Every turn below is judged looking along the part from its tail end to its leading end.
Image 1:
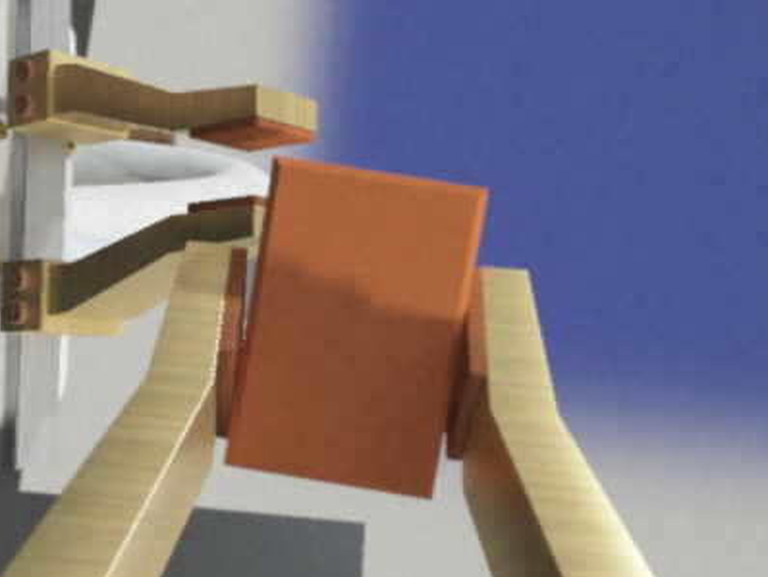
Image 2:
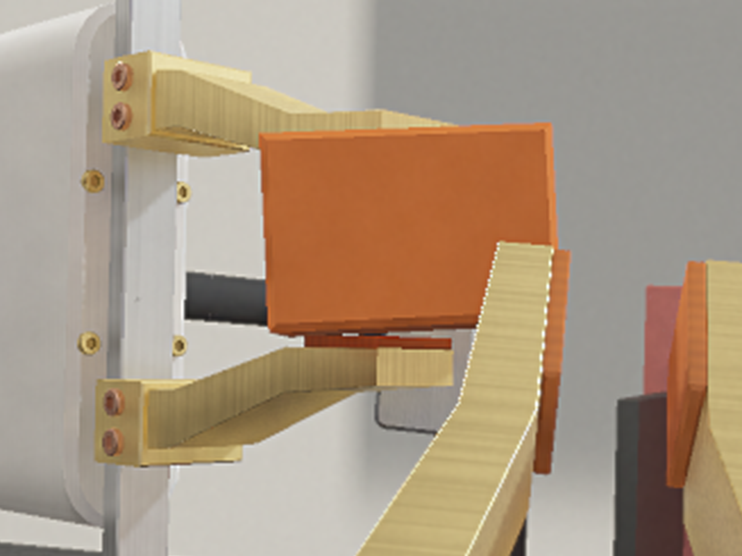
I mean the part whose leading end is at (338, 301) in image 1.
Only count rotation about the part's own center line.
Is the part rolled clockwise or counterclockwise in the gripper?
Clockwise
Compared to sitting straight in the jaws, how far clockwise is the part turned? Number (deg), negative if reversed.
4
